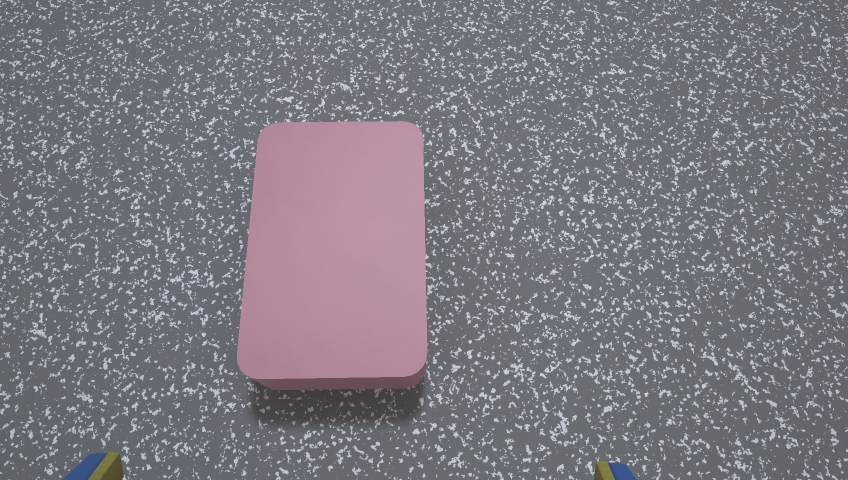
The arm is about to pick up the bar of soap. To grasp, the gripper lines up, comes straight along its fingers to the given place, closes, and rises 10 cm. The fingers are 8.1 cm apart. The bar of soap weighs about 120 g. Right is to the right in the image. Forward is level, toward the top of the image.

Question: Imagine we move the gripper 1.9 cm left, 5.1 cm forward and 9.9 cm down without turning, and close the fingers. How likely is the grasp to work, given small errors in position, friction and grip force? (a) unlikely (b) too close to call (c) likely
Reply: c

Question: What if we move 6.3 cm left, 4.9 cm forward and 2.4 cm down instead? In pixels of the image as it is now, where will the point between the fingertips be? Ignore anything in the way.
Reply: [110, 247]

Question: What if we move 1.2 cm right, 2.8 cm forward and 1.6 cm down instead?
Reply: [425, 326]
